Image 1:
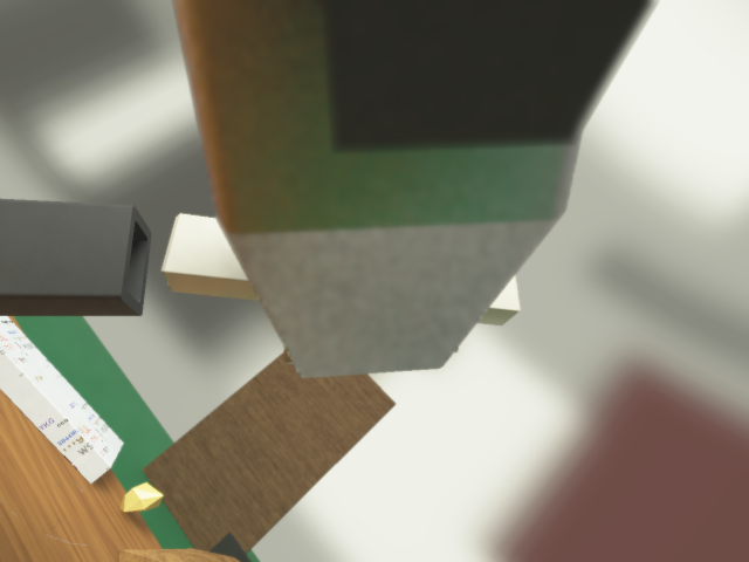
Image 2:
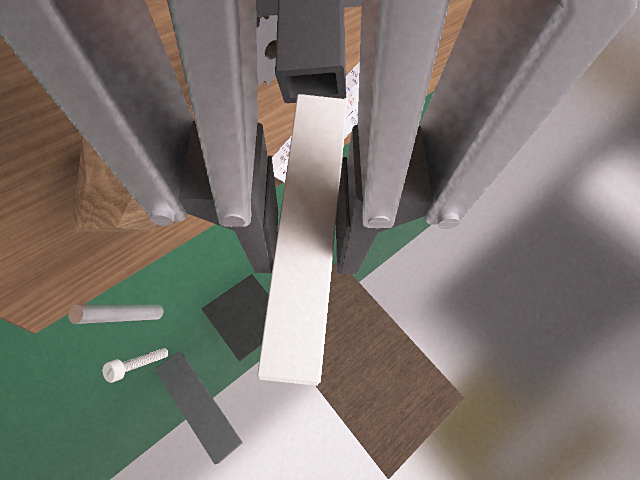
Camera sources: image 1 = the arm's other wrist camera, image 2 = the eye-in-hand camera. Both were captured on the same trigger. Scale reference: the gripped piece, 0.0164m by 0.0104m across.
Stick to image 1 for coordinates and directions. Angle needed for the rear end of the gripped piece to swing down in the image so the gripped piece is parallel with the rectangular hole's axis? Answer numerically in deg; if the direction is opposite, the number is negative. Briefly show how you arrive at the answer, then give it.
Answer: Tip at (172, 252)
50 mm back along its center line: (374, 276)
If it were straight, that would be at (374, 258)
The difference has a component of 17.8 px down in the image
At about 3.81 px/mm, that's 17.8 / 3.81 = 4.7 mm
Its rear end leans asin(4.7 / 50) = 5° that way, so its tip points up in the image
Final answer: -5

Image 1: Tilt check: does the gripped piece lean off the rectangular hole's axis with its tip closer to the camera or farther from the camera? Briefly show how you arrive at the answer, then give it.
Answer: If it were straight, the gripped piece would be seen about 78° from end-on
It's seen about 75° from end-on
Its rear end leans 78 - 75 = 3° closer to the camera, so its tip points farther from the camera
Final answer: farther

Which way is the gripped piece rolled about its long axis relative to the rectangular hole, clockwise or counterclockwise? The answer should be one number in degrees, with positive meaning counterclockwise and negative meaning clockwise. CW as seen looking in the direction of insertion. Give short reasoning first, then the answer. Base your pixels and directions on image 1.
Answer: Across its tip, its midline runs from (164, 279) to (179, 226)
Matched to the rectangular hole, that would run from (165, 281) to (178, 224)
So it's rolled about 9° clockwise
Final answer: -9

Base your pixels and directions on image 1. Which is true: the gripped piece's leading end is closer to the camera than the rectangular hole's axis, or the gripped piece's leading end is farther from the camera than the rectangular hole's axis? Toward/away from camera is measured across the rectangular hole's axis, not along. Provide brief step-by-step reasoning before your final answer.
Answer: Image 1: tip at (172, 252), rectangular hole at (137, 262)
Image 2: tip at (322, 104), rectangular hole at (312, 85)
Let g be the gap along the axis, d the offset away from image 1's camera, and s the offset downward in image 1
s ≈ -2.7 mm
In image 1 it looks 7.4 mm out along the axis: 0.96 g + 0.27 d = 7.4
In image 2 it looks 3.4 mm across the axis (right is positive): 0.49 d - 0.87 s = 3.4
Solving: g = 7.1 mm, d = 2.1 mm
Final answer: farther
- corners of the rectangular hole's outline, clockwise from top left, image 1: (135, 219), (147, 238), (140, 303), (126, 290)
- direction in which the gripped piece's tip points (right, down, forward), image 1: [-0.98, -0.11, -0.17]
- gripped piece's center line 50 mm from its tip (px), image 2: (305, 246)
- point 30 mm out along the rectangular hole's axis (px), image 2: (311, 164)
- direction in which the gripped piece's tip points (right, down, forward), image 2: [0.10, -0.95, 0.30]
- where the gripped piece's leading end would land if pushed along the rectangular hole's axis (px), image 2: (322, 87)
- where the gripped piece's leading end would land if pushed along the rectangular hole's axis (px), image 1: (140, 251)

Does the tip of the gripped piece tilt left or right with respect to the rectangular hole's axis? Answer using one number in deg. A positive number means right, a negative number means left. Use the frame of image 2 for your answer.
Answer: +6

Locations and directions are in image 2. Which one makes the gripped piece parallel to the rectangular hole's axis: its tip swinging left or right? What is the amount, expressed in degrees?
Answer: left, 6°

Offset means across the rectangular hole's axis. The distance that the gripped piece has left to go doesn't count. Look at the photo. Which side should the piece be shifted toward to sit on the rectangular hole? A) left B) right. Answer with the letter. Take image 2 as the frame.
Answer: A

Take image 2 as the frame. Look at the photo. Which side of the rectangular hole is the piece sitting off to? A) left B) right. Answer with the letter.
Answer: B
